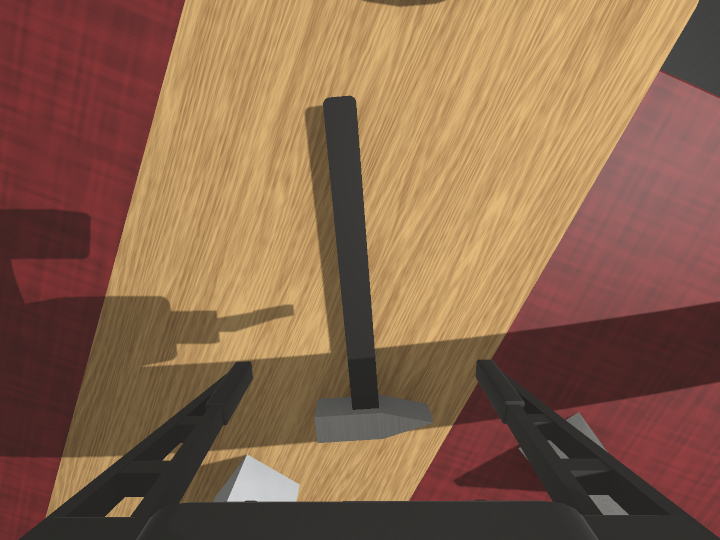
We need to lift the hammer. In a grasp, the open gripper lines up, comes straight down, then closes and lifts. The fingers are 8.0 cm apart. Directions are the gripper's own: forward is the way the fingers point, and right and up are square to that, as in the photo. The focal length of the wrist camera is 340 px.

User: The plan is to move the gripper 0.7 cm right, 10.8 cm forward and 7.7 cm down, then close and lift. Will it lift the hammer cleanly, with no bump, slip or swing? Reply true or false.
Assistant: true

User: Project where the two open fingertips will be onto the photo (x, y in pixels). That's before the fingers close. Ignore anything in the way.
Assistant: (318, 387) and (429, 387)

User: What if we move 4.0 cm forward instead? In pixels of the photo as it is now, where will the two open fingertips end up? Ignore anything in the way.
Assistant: (279, 326) and (448, 324)

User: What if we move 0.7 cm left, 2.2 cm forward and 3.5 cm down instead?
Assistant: (258, 415) and (437, 414)

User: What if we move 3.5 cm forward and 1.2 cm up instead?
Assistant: (274, 306) and (452, 305)

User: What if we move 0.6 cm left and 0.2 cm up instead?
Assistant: (234, 364) and (457, 363)
